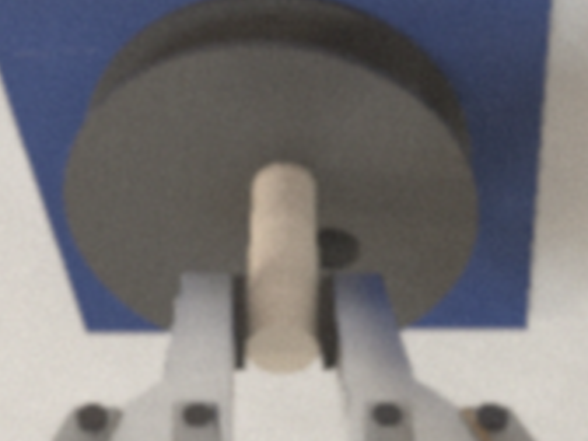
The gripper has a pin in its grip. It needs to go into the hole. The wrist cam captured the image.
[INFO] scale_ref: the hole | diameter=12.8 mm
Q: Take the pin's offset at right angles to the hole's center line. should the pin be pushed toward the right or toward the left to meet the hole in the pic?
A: toward the right
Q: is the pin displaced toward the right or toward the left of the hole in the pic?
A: toward the left
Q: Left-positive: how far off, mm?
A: 11 mm
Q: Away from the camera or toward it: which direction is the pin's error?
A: Toward the camera.
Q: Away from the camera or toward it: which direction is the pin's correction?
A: Away from the camera.
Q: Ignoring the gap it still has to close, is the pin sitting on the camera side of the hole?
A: Yes
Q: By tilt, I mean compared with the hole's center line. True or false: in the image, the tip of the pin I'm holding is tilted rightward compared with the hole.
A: False
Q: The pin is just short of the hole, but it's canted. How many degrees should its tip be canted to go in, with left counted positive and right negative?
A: -3°
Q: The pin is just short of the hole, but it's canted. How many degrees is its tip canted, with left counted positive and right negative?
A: +3°
